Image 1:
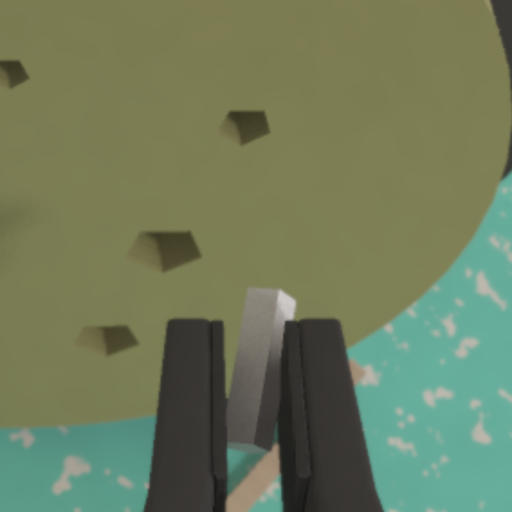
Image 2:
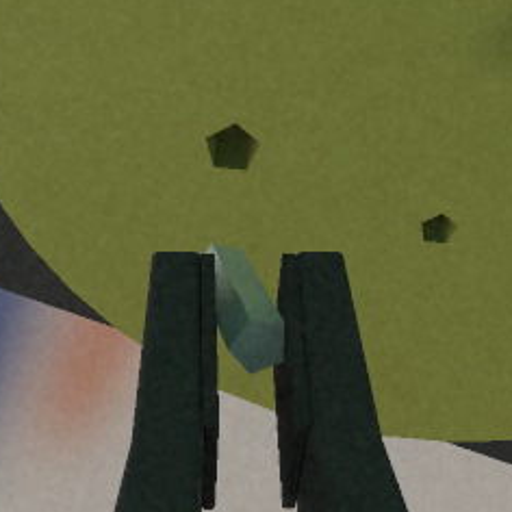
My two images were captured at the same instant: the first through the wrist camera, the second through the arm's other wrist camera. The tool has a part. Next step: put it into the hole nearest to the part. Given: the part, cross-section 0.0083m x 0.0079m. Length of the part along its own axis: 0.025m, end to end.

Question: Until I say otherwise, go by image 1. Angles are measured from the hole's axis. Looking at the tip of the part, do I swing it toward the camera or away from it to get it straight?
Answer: Away
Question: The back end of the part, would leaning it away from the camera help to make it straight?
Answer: No
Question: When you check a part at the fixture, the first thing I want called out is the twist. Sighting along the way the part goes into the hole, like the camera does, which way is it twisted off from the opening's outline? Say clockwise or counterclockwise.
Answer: counterclockwise
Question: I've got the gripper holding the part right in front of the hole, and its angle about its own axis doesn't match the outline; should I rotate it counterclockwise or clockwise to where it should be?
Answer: Rotate it 22° clockwise.
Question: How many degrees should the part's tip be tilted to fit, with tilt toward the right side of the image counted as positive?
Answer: -16°
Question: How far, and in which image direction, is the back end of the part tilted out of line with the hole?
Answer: 16° to the left
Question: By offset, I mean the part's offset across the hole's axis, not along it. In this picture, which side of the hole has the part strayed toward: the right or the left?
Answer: It has strayed toward the right.
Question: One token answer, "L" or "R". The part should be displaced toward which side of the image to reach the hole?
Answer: L
